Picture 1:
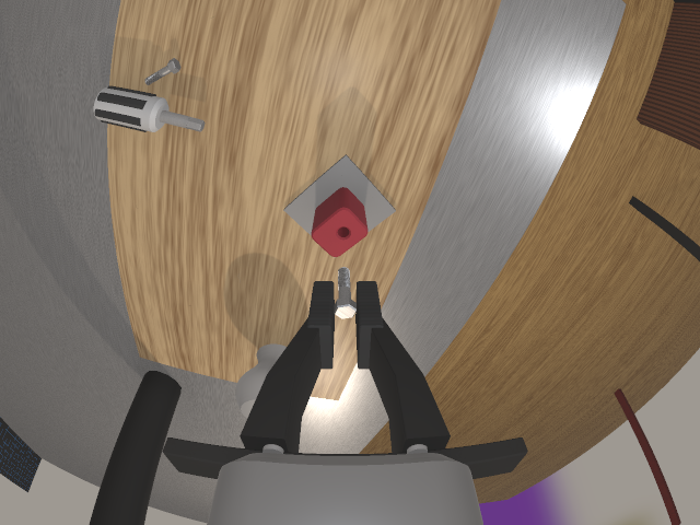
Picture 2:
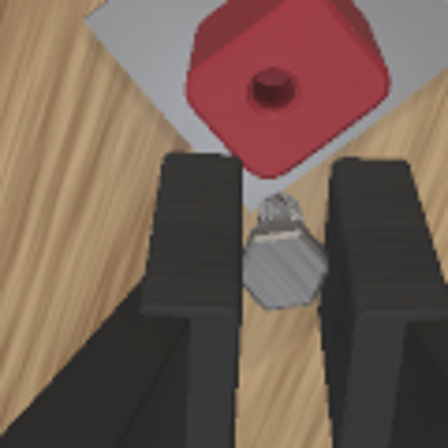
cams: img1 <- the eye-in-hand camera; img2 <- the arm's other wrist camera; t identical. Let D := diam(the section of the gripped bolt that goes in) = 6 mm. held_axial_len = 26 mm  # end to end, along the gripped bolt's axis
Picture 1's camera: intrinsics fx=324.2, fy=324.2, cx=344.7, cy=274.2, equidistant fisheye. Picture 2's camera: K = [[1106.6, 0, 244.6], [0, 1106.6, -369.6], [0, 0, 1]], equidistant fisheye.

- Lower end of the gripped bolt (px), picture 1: [343, 271]
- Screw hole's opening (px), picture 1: [343, 233]
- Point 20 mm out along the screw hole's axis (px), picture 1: [343, 249]
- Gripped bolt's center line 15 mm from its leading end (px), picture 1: [344, 293]
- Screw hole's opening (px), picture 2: [273, 93]
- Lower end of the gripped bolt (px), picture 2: [279, 212]
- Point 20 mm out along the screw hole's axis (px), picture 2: [276, 133]
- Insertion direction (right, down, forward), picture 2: [0.01, 0.10, 1.00]
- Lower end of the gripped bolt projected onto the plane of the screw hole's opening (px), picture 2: [273, 107]
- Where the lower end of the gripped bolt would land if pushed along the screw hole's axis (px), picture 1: [343, 229]

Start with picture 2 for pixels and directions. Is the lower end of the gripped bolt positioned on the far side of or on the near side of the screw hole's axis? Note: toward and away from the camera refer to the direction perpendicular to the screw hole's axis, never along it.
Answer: Far side

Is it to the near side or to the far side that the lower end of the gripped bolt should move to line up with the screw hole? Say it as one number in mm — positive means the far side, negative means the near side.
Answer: -2.5

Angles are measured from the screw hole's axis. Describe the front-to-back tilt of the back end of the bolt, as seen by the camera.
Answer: Leaning toward the camera

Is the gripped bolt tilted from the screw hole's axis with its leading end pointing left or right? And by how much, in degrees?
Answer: 0.0 deg
